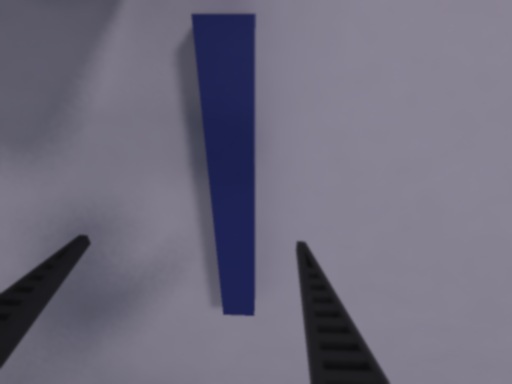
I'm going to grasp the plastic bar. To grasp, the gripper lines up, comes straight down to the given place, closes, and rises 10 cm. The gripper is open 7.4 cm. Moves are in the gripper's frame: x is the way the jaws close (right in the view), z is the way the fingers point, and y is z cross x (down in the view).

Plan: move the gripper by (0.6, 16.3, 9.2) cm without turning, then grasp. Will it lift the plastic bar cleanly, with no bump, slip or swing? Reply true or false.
true

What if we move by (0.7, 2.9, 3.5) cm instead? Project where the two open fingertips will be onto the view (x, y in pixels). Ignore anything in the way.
(156, 235) and (298, 239)

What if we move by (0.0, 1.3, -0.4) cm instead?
(94, 272) and (294, 278)

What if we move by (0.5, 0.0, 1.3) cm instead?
(119, 217) and (306, 222)

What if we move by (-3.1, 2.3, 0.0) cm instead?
(33, 279) and (214, 285)

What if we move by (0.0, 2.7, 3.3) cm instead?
(140, 233) and (286, 237)

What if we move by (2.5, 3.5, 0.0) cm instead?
(173, 302) and (348, 308)

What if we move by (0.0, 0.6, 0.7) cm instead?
(104, 237) and (293, 242)

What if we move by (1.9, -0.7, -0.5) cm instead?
(131, 234) and (359, 241)
